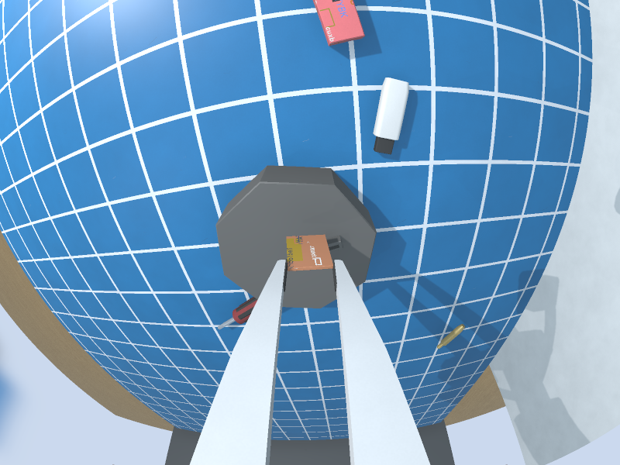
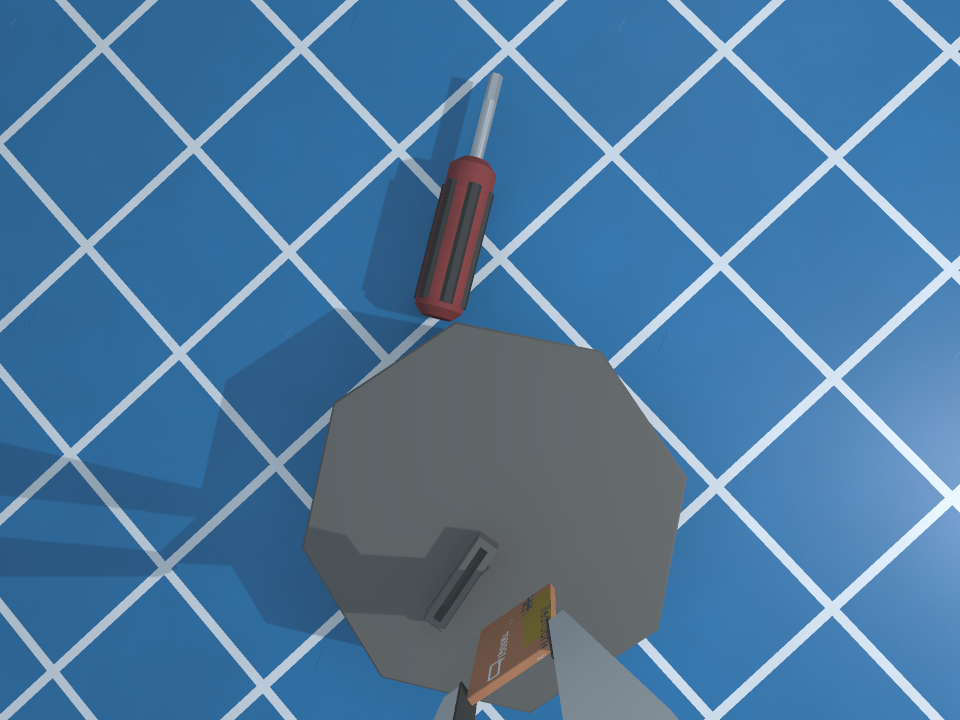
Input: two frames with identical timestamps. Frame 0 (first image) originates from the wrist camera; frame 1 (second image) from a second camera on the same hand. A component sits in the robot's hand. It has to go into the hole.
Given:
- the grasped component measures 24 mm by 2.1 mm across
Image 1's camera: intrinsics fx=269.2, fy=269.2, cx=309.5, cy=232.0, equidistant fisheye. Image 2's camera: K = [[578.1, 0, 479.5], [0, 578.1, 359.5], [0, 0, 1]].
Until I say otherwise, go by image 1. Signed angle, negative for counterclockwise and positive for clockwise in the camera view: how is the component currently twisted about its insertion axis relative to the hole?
19°

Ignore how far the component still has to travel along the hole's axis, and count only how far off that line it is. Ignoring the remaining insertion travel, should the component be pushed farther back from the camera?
Yes.

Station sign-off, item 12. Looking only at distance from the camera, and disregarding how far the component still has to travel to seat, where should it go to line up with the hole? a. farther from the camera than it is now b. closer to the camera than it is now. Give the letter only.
a

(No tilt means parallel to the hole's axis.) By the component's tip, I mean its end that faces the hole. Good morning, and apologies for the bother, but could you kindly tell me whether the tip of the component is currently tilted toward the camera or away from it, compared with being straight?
Away

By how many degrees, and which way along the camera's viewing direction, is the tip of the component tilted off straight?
2° away from the camera

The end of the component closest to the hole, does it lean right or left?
It leans left.

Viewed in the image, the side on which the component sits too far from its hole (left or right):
Left

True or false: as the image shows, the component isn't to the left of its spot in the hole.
False

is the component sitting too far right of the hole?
no
